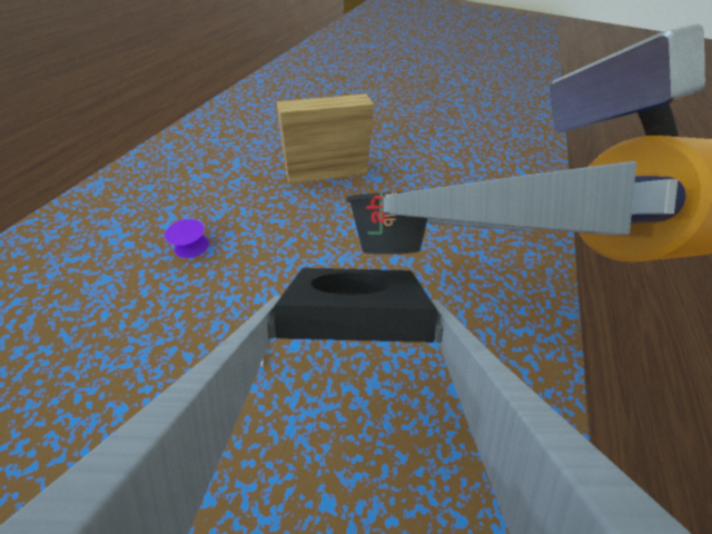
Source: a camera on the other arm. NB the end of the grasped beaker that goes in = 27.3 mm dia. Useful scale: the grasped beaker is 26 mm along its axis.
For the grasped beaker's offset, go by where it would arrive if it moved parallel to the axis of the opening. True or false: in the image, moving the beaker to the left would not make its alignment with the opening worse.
True

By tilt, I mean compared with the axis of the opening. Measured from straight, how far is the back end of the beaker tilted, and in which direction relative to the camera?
5°, away from the camera

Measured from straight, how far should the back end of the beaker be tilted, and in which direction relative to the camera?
5°, toward the camera

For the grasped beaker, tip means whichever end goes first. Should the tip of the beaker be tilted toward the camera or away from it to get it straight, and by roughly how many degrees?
Away from the camera, 5°

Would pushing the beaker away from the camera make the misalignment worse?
Yes

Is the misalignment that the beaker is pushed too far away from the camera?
Yes

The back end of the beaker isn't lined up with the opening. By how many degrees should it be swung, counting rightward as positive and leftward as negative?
+3°

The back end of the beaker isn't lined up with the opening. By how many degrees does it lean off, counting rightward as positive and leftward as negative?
-3°

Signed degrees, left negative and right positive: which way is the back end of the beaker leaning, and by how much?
-3°
